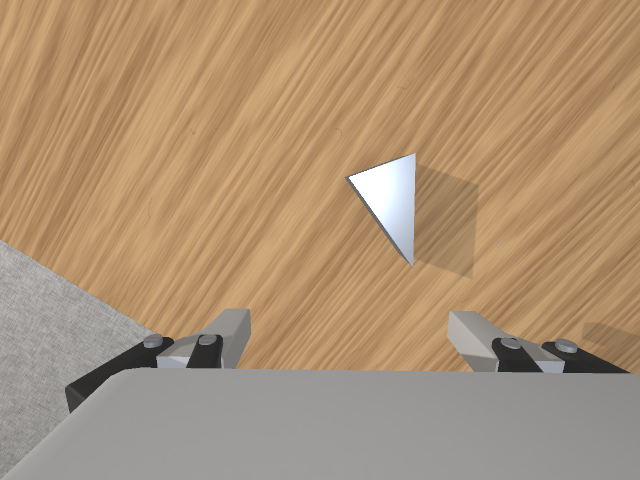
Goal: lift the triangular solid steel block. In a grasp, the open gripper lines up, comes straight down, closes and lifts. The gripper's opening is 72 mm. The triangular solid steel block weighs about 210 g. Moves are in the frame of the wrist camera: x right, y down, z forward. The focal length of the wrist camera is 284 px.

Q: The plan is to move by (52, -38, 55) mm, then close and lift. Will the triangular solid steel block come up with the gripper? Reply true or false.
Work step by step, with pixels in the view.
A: Open fingertips: (367, 225) and (496, 226)
Their height above the table: 11 mm
Way in: clear.
The fingers overlap it by 18 mm from their tips.
Width at the pads: 18 mm
Once gripped, the pads press on it about 15° from head-on.
Weight: about 210 g
Center of mass: (386, 198), 16 mm horizontally from the middle of where it's gripped
The pads can hold that.
Answer: true

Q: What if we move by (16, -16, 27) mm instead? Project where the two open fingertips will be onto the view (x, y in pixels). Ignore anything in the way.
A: (300, 271) and (457, 273)

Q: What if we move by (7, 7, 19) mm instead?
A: (277, 325) and (444, 326)
